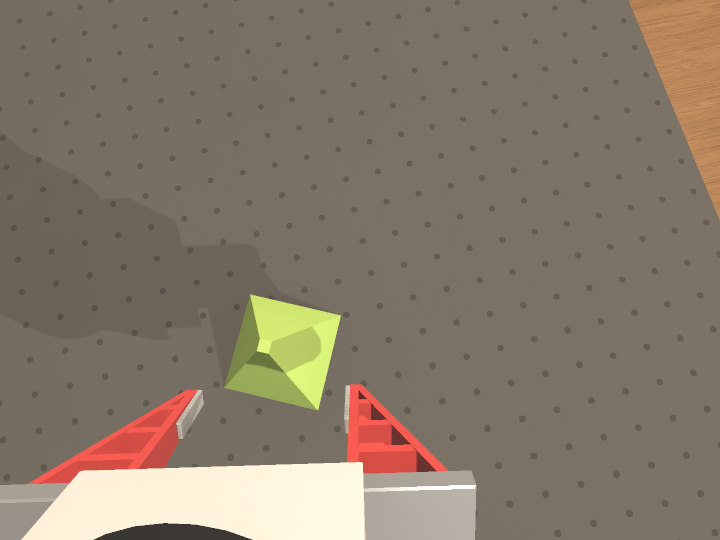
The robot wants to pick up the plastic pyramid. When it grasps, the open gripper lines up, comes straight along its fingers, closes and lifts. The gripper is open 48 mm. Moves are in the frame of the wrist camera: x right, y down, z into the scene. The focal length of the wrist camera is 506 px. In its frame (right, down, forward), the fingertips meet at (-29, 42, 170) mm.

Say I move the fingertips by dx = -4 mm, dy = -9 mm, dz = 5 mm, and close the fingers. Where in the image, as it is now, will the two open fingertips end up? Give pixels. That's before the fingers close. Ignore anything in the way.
(195, 365) and (333, 361)

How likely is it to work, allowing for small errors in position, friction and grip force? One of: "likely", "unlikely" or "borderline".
borderline

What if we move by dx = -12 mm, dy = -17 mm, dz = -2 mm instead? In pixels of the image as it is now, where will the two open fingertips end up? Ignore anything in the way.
(163, 346) and (308, 342)

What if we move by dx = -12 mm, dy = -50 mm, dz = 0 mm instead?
(166, 248) and (309, 243)

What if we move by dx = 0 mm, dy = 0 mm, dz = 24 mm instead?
(222, 381) and (347, 377)

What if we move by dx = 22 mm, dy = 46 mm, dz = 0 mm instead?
(268, 534) and (410, 530)
